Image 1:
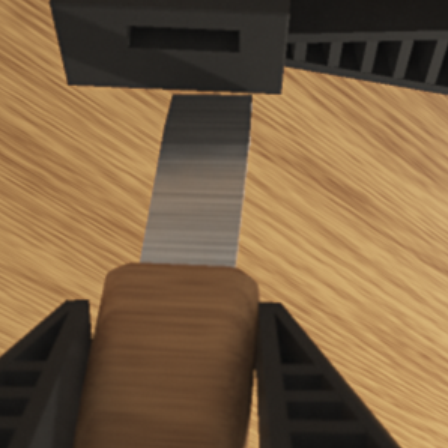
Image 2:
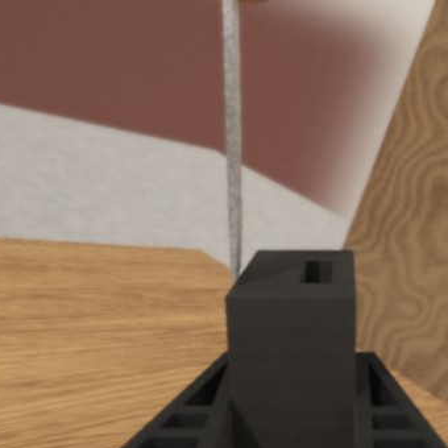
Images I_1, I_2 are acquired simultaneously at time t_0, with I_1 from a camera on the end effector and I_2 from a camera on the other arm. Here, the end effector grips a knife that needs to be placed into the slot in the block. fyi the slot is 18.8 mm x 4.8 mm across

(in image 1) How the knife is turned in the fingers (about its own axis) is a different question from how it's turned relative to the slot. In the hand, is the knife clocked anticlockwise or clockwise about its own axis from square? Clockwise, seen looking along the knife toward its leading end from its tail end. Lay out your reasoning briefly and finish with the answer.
Across its leading end, its midline runs from (172, 94) to (252, 96)
Square in the fingers, that would run from (172, 92) to (252, 98)
So it's rolled about 5° anticlockwise
So: anticlockwise

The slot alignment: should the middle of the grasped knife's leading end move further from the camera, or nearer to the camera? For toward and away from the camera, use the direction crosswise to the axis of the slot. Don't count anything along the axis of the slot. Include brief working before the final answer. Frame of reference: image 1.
Image 1: leading end at (212, 95), slot at (183, 39)
Image 2: leading end at (236, 273), slot at (317, 271)
Let g be the gap along the axis, d the offset away from image 1's camera, and s the offset to the right in image 1
s ≈ 5.9 mm
In image 1 it looks 8.8 mm out along the axis: 0.69 g + 0.72 d - 0.02 s = 8.8
In image 2 it looks -0.3 mm out along the axis: 0.98 g + 0.02 d - 0.19 s = -0.3
Solving: g = 0.6 mm, d = 11.8 mm
So: nearer

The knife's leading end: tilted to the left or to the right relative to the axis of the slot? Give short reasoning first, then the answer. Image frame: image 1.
Leading end at (212, 95)
50 mm back along its center line: (176, 341)
If it were straight, that would be at (192, 346)
The difference has a component of 16.4 px to the left
At about 6.65 px/mm, that's 16.4 / 6.65 = 2.5 mm
Its tail end leans asin(2.5 / 50) = 3° that way, so its leading end points to the right
So: right

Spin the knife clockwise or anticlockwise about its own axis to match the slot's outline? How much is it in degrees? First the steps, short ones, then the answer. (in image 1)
Across its leading end, its midline runs from (172, 94) to (252, 96)
Matched to the slot, that would run from (172, 92) to (252, 98)
So it's rolled about 5° anticlockwise
So: 5 degrees clockwise

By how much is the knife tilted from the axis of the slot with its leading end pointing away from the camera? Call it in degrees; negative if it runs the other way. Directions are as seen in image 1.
1

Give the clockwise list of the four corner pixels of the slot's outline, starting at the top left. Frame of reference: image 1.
(125, 25), (240, 30), (239, 52), (128, 47)

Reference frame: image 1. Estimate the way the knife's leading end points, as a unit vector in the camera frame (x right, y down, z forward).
[0.10, -0.87, 0.48]

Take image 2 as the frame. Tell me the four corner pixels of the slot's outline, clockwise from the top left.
(305, 260), (333, 261), (331, 283), (298, 283)

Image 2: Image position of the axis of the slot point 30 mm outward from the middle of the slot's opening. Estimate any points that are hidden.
(315, 68)

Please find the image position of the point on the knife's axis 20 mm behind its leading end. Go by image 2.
(234, 137)

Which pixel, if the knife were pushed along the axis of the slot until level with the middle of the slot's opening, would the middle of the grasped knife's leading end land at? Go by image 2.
(236, 276)

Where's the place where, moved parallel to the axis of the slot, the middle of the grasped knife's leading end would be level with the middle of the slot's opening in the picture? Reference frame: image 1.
(212, 93)

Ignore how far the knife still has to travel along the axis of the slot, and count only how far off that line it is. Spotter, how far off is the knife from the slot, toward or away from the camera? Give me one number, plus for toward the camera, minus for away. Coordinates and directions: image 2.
+3.6 mm

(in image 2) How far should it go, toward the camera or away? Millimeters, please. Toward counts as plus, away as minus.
-3.6 mm

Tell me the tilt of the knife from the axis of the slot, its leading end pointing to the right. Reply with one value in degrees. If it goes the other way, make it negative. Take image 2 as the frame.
-1
